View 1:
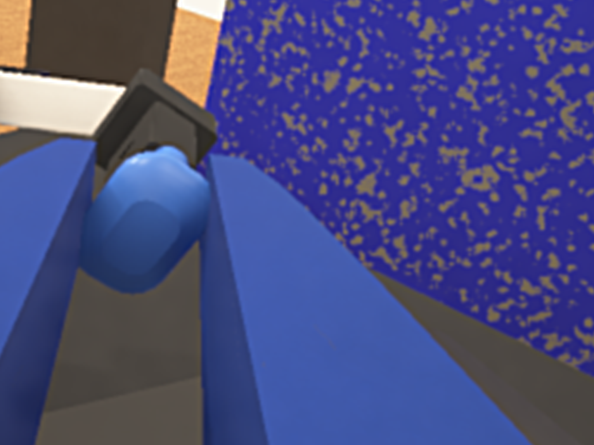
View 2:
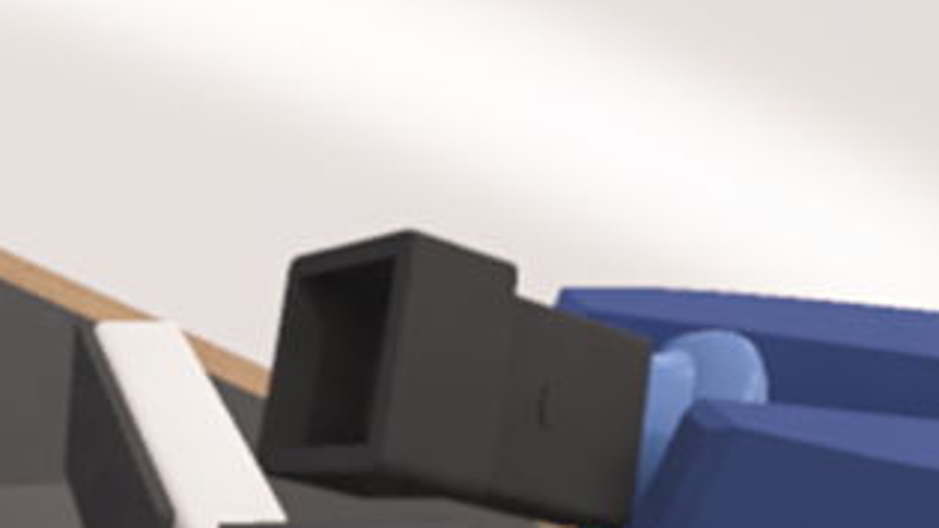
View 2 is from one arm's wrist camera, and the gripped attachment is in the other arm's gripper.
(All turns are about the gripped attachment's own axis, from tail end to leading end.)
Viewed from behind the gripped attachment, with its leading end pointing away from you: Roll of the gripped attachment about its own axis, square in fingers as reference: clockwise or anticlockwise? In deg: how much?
Clockwise, 29 degrees

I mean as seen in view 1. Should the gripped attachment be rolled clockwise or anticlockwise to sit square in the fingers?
Anticlockwise
